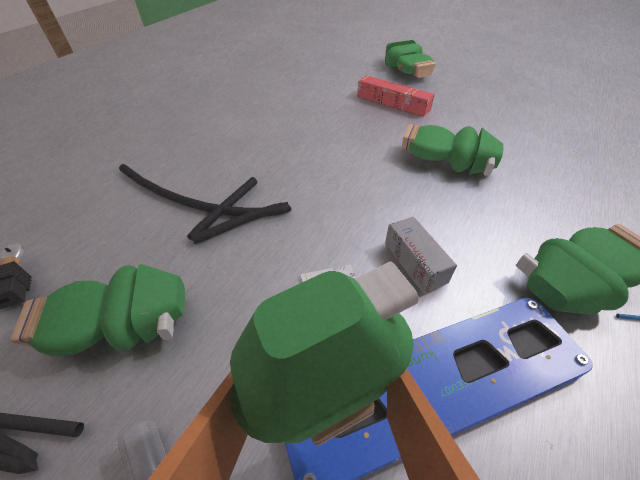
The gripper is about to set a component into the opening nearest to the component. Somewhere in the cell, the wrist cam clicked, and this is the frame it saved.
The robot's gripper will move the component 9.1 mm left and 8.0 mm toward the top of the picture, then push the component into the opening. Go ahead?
No. That move goes the wrong way. Swing the component's upper end 6° right, pivoting on its tip. Turn it 6° clockwise, as seen from its upper end. Shift the component 9.1 mm right and 8.0 mm toward the top of the picture. Then slide it straight in.
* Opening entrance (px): (355, 409)
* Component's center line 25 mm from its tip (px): (331, 391)
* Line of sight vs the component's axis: 14°
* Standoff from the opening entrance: 27.2 mm
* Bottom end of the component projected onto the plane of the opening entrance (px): (335, 429)
